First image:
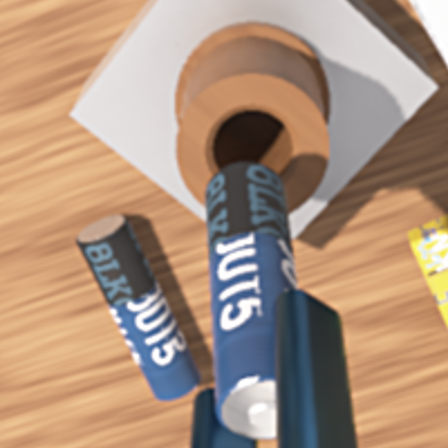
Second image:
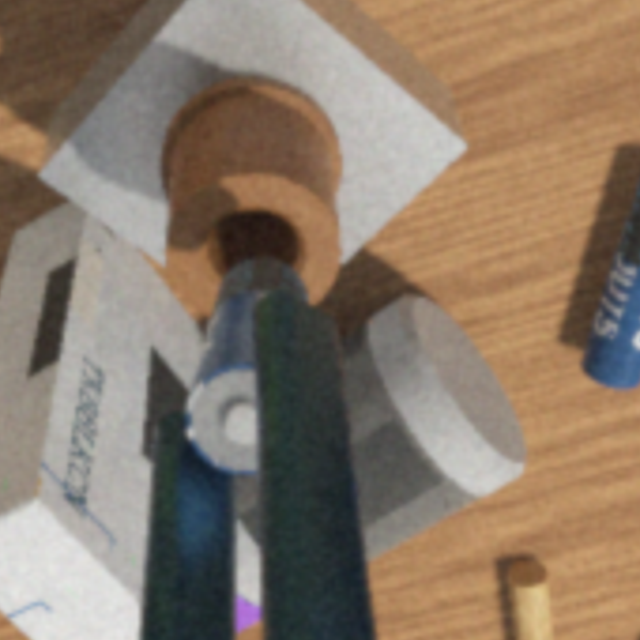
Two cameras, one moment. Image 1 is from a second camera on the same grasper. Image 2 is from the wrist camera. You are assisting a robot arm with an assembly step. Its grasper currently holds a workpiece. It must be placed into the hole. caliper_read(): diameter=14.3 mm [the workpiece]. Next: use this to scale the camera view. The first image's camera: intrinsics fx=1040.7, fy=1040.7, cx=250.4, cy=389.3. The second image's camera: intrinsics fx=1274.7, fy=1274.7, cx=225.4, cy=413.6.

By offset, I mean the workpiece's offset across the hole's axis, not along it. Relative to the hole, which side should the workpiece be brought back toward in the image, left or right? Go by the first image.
Right
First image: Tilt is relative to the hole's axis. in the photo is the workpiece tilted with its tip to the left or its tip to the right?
left
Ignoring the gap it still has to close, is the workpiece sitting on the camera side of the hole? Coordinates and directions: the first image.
No
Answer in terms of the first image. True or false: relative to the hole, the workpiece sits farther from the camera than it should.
True
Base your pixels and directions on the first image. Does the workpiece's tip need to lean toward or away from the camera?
It needs to lean away from the camera.
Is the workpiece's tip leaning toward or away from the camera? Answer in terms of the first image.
It's leaning toward the camera.
